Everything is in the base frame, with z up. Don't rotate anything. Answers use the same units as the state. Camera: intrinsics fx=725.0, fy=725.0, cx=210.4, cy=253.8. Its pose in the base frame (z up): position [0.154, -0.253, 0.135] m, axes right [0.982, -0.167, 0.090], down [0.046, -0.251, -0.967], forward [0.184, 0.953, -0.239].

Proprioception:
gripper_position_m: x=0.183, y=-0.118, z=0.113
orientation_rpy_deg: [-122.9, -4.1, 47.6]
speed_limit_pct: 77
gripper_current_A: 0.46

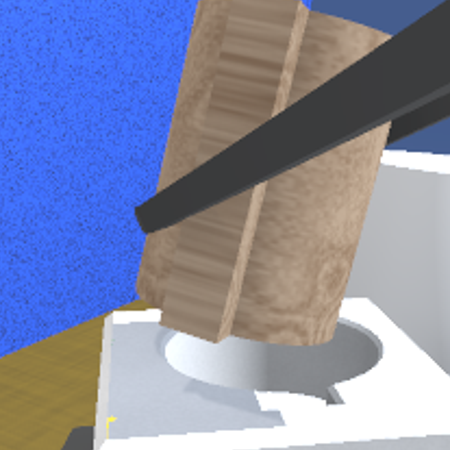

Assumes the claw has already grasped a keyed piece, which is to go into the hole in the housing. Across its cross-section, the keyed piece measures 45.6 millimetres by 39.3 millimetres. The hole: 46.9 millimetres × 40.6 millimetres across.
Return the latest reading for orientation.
[-122.9, -4.1, 47.6]
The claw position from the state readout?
x=0.183, y=-0.118, z=0.113
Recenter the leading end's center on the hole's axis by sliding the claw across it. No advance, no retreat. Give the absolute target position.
x=0.189, y=-0.123, z=0.114
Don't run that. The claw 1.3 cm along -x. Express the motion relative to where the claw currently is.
x=-0.013, y=0.000, z=0.000
